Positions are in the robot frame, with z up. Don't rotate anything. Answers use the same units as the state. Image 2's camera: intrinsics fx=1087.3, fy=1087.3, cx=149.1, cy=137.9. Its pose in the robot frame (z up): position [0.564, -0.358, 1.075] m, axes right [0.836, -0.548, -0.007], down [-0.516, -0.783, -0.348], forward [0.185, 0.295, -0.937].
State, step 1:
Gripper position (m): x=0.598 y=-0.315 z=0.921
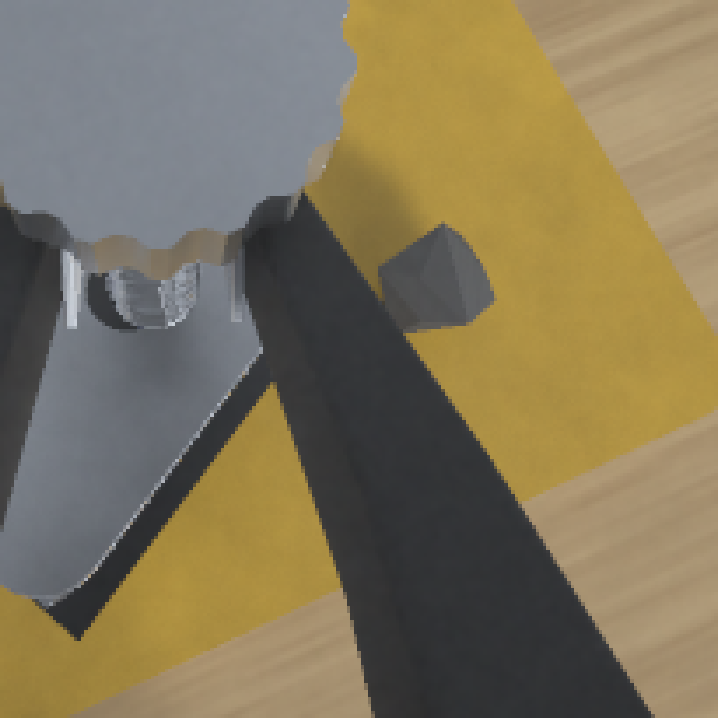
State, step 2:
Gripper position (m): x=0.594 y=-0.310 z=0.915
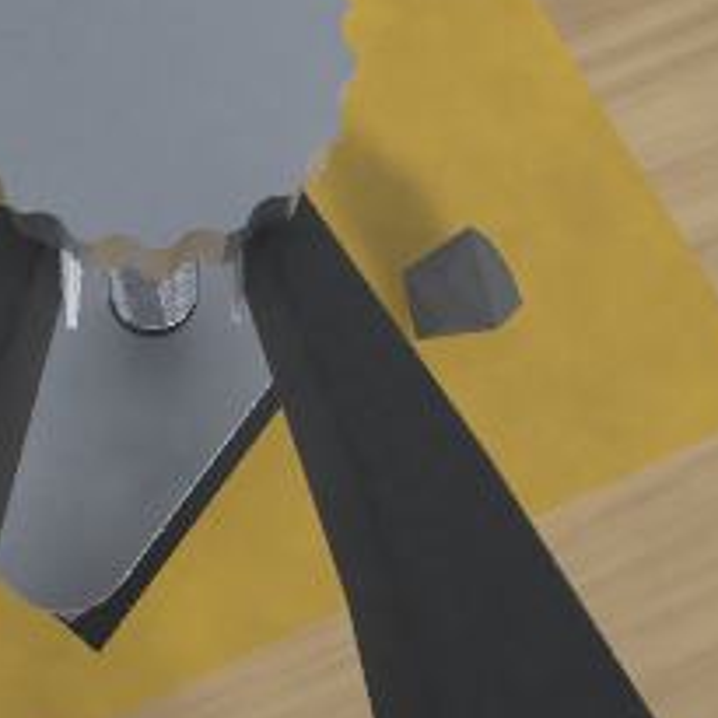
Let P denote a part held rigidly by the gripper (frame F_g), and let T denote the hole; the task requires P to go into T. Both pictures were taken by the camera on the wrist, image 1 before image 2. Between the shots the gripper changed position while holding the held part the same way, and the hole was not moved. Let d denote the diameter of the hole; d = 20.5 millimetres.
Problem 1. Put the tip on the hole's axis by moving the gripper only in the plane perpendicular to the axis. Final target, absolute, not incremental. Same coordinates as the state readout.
x=0.594 y=-0.310 z=0.915
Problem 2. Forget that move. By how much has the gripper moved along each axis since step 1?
x=-0.004 y=0.005 z=-0.006
